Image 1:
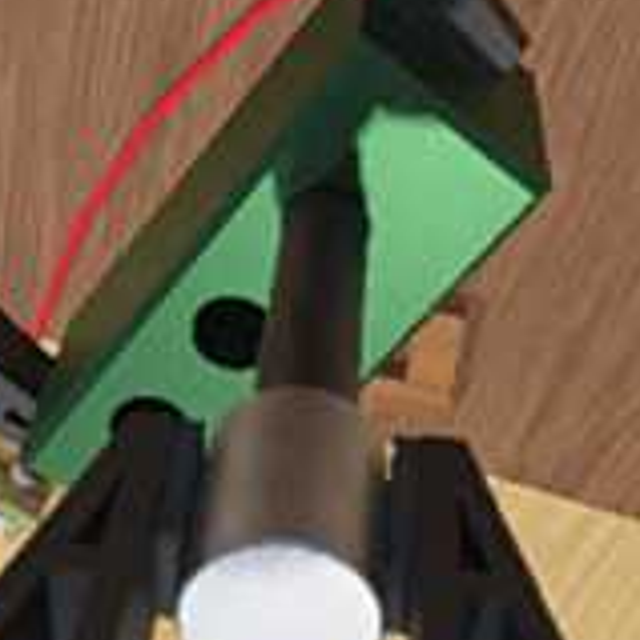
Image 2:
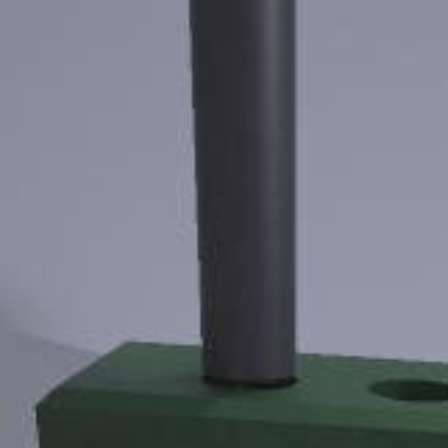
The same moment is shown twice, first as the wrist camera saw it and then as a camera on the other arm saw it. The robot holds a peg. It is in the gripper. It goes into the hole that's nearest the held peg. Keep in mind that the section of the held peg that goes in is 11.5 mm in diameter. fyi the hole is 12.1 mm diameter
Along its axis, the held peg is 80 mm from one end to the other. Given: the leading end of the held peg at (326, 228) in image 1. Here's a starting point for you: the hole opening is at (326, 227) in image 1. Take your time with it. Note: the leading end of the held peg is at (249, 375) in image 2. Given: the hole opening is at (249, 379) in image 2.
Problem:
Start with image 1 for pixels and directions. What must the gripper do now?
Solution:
It's lined up and straight, so guide it straight in.
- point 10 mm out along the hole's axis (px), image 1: (321, 262)
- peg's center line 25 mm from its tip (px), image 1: (315, 320)
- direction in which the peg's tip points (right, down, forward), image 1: [0.00, -0.60, 0.80]
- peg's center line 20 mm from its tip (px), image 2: (246, 208)
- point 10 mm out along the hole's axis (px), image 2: (249, 298)
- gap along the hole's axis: 0.0004 m
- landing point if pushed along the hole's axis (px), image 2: (249, 379)
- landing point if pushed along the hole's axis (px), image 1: (326, 227)
